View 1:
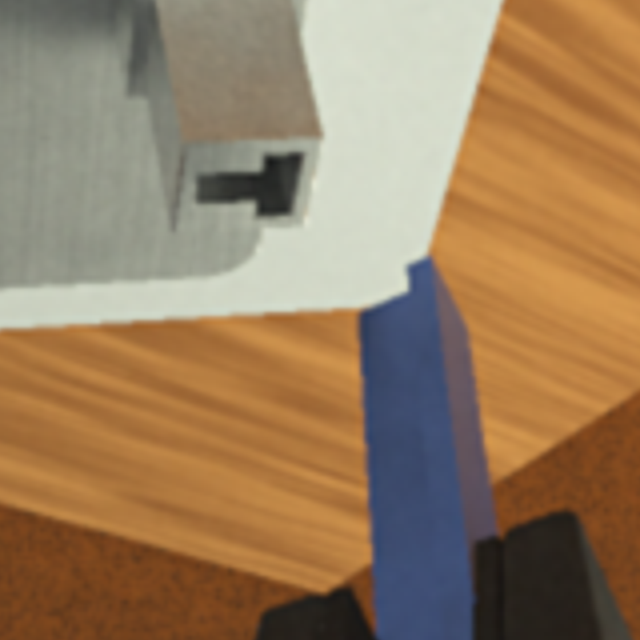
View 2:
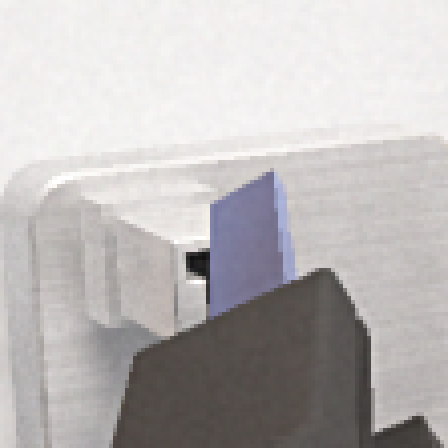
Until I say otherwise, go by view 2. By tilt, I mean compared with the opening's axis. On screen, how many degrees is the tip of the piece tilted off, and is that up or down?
22°, up
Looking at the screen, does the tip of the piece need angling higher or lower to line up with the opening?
Lower
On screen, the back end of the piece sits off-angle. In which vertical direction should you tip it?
Up
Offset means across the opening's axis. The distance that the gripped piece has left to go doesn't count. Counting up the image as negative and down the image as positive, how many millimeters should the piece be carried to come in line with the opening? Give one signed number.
+10.4 mm
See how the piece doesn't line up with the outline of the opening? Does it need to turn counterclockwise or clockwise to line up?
clockwise
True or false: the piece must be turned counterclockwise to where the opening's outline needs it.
False
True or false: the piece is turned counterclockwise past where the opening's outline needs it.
True
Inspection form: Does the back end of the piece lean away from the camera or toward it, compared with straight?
The back end leans 17° toward the camera.
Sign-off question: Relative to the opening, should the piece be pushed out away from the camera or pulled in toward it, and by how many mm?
Out away from the camera, 8.7 mm
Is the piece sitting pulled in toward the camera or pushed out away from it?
Pulled in toward the camera, 8.7 mm.
